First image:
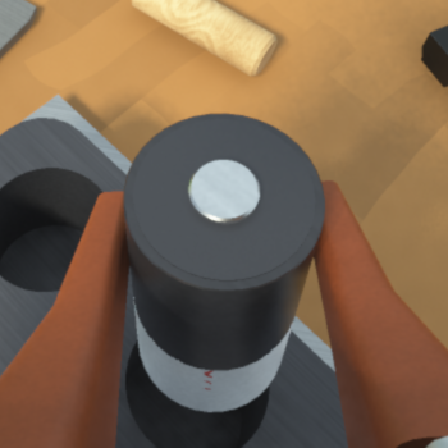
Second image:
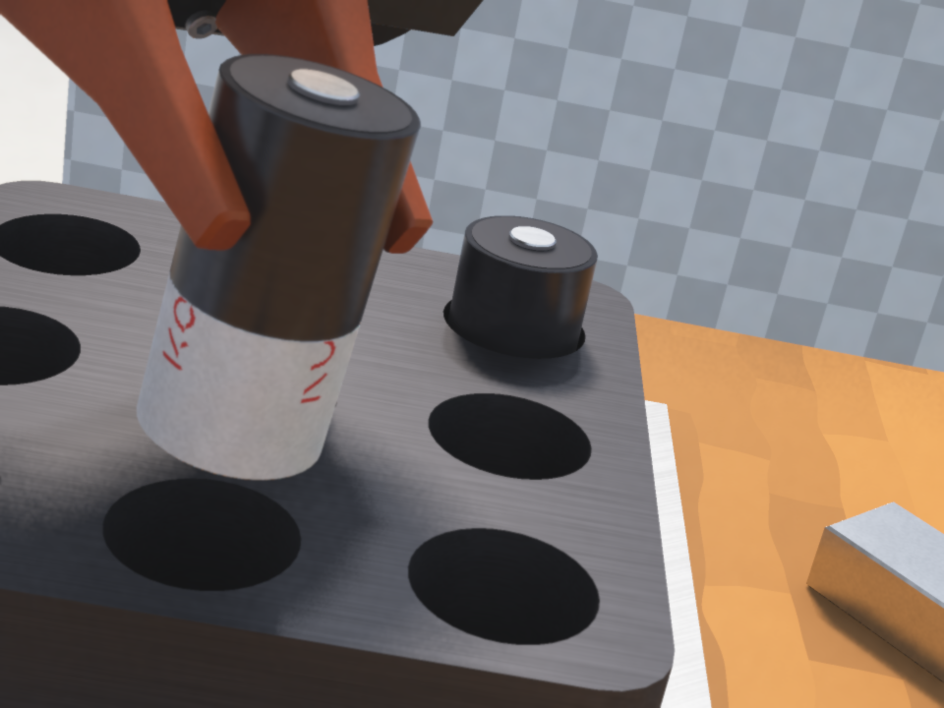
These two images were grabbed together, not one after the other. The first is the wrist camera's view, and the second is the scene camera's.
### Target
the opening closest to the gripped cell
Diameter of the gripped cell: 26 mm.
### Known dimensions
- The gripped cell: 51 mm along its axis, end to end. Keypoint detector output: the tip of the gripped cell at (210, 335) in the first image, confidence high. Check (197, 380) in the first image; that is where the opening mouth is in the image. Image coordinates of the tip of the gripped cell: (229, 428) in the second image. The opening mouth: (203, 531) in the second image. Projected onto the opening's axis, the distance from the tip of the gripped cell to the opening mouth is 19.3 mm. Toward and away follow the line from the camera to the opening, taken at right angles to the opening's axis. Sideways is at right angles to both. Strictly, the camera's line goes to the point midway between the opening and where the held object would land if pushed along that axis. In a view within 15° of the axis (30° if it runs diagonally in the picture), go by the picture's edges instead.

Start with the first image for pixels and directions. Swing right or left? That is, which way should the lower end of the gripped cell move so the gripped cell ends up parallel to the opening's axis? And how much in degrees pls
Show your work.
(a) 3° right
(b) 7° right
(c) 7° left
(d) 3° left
Lower end at (210, 335)
50 mm back along its center line: (224, 193)
If it were straight, that would be at (265, 219)
The difference has a component of 49.0 px left
At about 7.95 px/mm, that's 49.0 / 7.95 = 6.2 mm
Its top leans asin(6.2 / 50) = 7° that way, so its lower end points right
Final answer: c

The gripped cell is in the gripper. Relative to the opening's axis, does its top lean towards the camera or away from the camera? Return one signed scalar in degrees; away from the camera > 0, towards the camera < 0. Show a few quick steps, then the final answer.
If it were straight, the gripped cell would be seen about 18° from end-on
It's seen about 20° from end-on
Its top leans 20 - 18 = 2° away from the camera, so its lower end points towards the camera
Final answer: 2

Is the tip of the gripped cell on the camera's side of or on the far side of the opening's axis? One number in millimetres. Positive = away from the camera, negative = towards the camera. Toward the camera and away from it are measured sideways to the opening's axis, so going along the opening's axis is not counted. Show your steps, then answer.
The first image: lower end at (210, 335), opening at (197, 380)
The second image: lower end at (229, 428), opening at (203, 531)
Let g be the gap along the axis, d the offset away from the first image's camera, and s the offset to the right in the first image
s ≈ -1.5 mm
In the first image it looks 7.7 mm out along the axis: 0.26 g + 0.97 d + 0.02 s = 7.7
In the second image it looks 14.5 mm out along the axis: 0.83 g - 0.56 d - 0.08 s = 14.5
Solving: g = 19.2 mm, d = 2.8 mm
Final answer: 2.8
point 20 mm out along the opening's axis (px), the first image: (212, 352)
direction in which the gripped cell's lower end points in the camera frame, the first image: [-0.01, 0.65, 0.76]
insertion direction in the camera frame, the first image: [-0.11, 0.59, 0.80]
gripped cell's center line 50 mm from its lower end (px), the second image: (322, 92)
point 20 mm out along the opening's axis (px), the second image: (217, 412)
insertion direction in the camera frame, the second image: [-0.17, 0.88, 0.44]
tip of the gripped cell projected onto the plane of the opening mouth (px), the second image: (215, 543)
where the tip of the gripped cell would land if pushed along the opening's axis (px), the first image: (197, 363)
